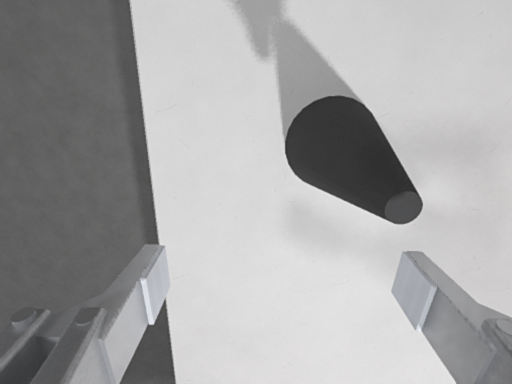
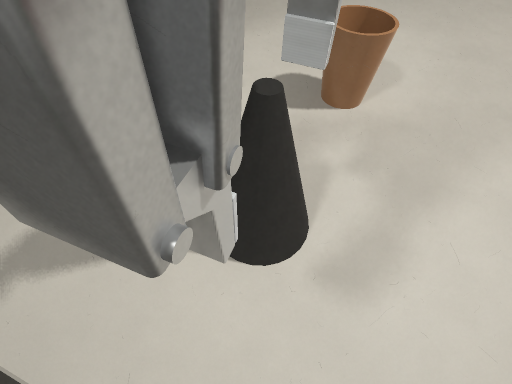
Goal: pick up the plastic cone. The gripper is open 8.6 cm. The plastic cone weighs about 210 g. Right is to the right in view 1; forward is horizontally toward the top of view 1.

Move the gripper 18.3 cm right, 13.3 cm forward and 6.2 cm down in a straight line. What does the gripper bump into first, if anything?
Nothing
